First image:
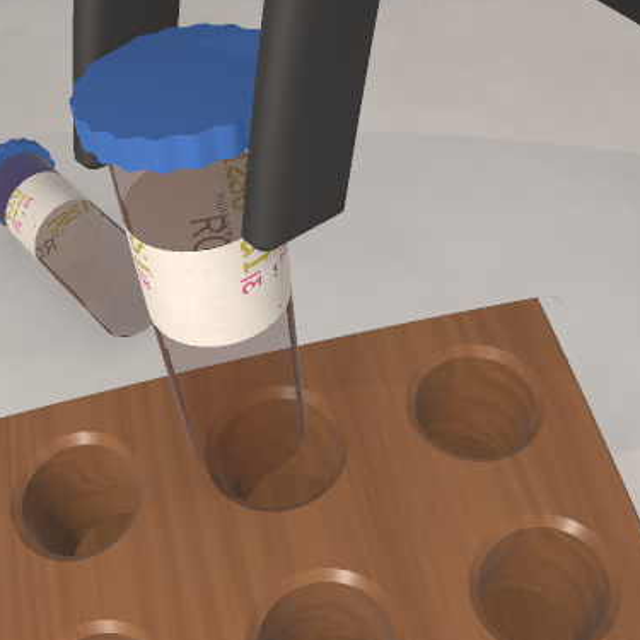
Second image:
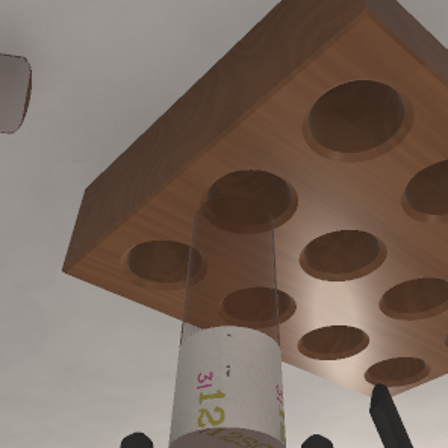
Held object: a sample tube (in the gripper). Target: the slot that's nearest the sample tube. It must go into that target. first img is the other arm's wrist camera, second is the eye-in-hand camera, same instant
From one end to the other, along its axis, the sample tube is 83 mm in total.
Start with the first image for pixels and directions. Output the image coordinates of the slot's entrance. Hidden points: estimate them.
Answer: (276, 446)
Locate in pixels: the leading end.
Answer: (247, 431)
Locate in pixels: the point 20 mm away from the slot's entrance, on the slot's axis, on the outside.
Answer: (264, 392)
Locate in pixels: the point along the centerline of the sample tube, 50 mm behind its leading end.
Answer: (211, 253)
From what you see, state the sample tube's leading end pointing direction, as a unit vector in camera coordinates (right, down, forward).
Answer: [-0.05, 0.54, 0.84]
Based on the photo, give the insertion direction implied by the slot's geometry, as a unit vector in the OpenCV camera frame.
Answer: [-0.04, 0.49, 0.87]
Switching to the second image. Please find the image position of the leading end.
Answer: (233, 220)
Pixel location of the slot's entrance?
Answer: (249, 203)
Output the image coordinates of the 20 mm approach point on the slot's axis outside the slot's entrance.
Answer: (251, 260)
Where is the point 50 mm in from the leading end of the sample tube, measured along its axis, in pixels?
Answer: (228, 393)
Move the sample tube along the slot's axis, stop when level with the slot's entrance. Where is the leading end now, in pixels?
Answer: (233, 208)
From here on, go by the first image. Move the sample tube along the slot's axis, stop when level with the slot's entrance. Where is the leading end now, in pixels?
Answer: (250, 442)
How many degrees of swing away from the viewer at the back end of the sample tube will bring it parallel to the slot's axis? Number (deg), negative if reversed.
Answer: -3
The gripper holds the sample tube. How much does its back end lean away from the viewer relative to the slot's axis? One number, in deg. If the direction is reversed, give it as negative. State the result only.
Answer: 3
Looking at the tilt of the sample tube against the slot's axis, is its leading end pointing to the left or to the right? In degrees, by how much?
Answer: left, 1°
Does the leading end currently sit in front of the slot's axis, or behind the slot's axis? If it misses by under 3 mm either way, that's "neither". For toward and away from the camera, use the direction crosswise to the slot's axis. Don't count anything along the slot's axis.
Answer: neither
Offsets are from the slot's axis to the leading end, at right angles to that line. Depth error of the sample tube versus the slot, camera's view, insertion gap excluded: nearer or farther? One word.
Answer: farther
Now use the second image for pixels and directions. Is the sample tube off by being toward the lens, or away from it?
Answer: Away from the lens, 2.2 mm.
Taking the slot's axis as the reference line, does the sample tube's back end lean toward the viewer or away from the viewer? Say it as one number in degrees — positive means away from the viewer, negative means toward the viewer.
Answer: -3
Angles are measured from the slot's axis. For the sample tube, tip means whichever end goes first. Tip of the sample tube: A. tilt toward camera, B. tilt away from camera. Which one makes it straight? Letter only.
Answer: A
